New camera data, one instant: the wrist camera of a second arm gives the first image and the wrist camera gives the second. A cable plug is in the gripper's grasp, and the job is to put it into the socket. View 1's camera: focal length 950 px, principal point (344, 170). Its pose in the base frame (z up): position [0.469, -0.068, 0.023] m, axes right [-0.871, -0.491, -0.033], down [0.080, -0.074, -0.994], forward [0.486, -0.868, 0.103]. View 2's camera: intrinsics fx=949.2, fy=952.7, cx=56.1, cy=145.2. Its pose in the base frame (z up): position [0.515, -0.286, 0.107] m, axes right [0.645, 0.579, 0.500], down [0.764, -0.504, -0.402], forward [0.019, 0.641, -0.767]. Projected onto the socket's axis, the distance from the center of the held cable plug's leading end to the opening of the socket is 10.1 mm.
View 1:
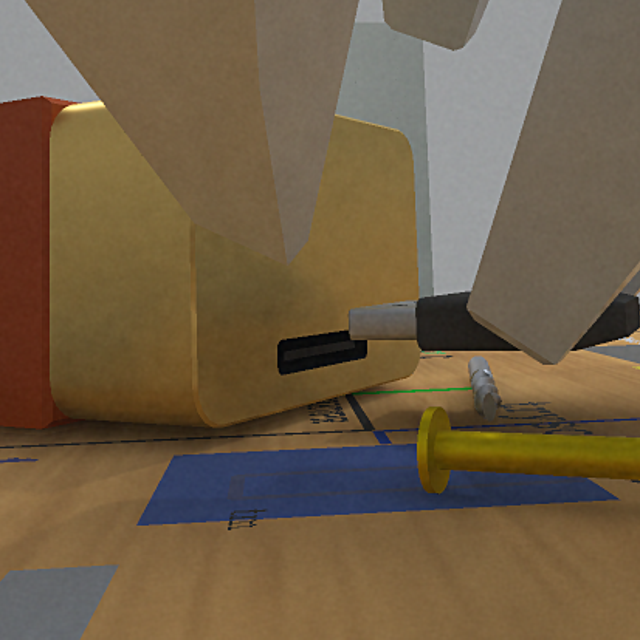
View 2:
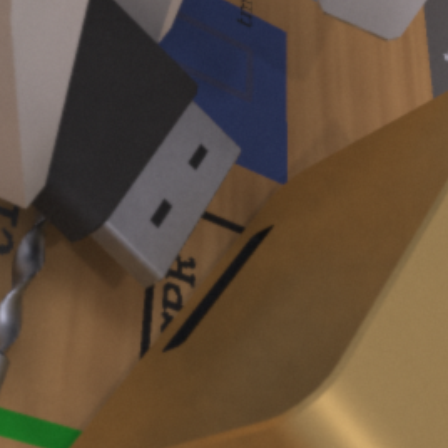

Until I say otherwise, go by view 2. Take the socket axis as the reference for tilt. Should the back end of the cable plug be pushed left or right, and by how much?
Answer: Right, 5°
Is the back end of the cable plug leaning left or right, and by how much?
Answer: Left, 5°
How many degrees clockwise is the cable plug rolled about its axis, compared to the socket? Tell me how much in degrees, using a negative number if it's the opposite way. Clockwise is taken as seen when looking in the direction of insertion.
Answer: 0
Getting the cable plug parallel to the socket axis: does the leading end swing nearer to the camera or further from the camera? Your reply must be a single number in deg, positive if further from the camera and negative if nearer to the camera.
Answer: -5
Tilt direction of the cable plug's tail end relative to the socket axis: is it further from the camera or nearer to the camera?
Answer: Nearer
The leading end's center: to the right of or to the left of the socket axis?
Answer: Right
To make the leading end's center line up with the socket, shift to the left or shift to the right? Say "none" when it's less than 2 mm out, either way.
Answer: Left
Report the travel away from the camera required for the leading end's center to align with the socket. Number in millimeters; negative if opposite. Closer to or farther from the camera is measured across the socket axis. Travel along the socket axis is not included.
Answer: 3.4
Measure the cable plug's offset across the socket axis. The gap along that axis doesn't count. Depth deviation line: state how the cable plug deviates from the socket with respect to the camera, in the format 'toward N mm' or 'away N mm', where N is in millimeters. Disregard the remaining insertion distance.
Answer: toward 3.4 mm
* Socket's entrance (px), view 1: (325, 349)
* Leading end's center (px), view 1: (380, 318)
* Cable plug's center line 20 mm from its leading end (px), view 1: (509, 317)
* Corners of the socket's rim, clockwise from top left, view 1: (277, 340), (366, 327), (367, 357), (277, 376)
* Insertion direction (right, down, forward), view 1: [-0.87, 0.08, 0.49]
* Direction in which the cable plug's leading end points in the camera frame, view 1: [-0.93, 0.07, 0.37]
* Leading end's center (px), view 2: (196, 216)
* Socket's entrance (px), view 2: (220, 285)
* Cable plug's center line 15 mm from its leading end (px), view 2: (117, 137)
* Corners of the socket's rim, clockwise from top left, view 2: (253, 234), (276, 222), (182, 345), (158, 354)
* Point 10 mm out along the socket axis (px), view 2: (174, 229)
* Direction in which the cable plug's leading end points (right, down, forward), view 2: [0.71, 0.69, 0.10]
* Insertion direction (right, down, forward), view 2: [0.64, 0.76, 0.02]
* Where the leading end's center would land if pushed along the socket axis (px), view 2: (244, 273)
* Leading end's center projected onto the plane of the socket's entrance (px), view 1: (324, 319)
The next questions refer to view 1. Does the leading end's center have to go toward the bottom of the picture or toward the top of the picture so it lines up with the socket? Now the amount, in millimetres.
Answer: Down, 4.8 mm
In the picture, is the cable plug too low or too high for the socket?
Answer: It's too high in the picture.
